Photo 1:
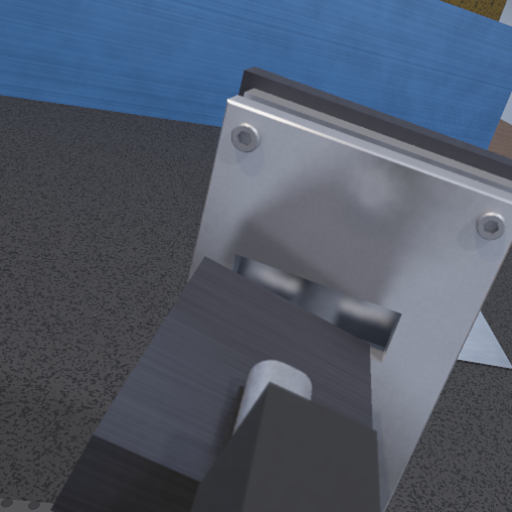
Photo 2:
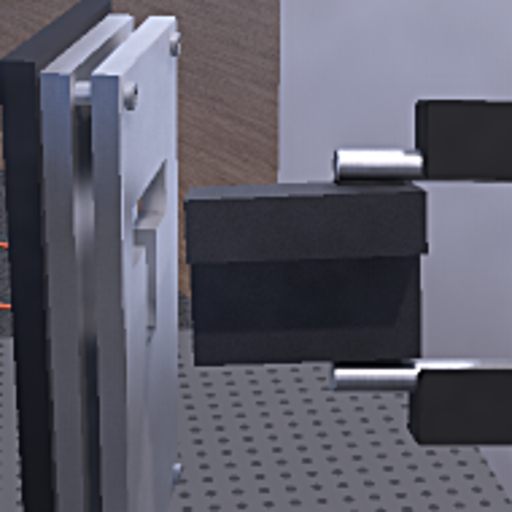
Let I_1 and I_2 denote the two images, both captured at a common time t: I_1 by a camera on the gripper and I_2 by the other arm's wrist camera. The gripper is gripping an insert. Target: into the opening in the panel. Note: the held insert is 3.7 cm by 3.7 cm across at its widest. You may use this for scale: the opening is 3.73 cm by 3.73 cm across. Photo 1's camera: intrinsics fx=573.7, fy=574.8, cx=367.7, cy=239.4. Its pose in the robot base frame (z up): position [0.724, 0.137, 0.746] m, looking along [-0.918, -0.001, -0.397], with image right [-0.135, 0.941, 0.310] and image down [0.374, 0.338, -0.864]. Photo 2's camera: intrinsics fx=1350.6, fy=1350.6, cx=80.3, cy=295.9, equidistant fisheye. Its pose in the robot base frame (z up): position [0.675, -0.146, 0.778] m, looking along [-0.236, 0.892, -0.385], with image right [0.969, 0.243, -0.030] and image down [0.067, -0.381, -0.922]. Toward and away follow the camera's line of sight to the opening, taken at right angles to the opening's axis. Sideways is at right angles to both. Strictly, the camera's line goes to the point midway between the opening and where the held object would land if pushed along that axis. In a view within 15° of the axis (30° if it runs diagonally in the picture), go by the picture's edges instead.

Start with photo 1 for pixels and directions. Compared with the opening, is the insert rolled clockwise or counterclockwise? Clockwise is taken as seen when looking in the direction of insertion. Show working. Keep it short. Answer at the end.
Across its leading end, its midline runs from (163, 328) to (323, 408)
Matched to the opening, that would run from (156, 346) to (332, 392)
So it's rolled about 14° clockwise
Final answer: Clockwise

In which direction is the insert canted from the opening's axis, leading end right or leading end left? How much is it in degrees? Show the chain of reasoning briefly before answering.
Leading end at (246, 369)
10 mm back along its center line: (236, 400)
If it were straight, that would be at (229, 400)
The difference has a component of 6.9 px right
At about 5.27 px/mm, that's 6.9 / 5.27 = 1.3 mm
Its rear end leans asin(1.3 / 10) = 7° that way, so its leading end points left
Final answer: Left, 7 degrees

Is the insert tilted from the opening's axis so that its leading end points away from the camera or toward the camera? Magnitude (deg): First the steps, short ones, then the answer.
Leading end at (246, 369)
10 mm back along its center line: (236, 400)
If it were straight, that would be at (229, 400)
The difference has a component of 3.0 px toward the camera
At about 4.1 px/mm, that's 3.0 / 4.1 = 0.7 mm
Its rear end leans asin(0.7 / 10) = 4° that way, so its leading end points away from the camera
Final answer: Away, 4 degrees
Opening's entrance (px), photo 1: (295, 353)
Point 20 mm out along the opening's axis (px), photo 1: (269, 411)
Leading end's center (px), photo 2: (191, 278)
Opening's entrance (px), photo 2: (151, 261)
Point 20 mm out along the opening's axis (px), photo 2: (239, 266)
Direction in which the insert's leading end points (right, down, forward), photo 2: [-0.99, 0.04, 0.13]
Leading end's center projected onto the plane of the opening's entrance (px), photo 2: (144, 275)
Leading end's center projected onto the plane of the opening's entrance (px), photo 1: (261, 342)

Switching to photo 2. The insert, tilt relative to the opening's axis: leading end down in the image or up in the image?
Down

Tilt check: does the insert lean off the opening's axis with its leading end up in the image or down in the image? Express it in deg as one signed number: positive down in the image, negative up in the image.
6

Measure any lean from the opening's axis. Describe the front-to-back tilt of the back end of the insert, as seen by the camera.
Leaning away from the camera

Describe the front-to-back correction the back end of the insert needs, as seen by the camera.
Leaning toward the camera
